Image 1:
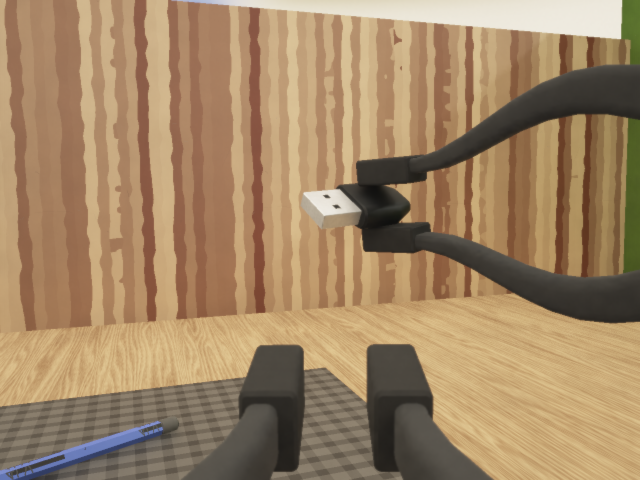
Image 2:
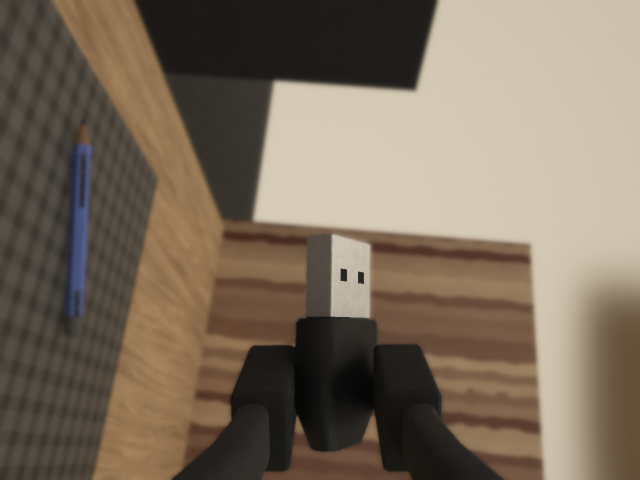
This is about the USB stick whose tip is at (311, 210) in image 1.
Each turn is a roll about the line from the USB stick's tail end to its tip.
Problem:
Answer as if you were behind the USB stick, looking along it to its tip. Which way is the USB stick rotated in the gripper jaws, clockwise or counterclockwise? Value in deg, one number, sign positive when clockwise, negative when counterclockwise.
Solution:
-30.7
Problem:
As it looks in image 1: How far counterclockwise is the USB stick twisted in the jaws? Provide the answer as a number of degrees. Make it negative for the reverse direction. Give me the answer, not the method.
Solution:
-30.7
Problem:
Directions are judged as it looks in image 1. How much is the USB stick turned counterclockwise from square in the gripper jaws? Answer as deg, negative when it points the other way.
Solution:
-30.7
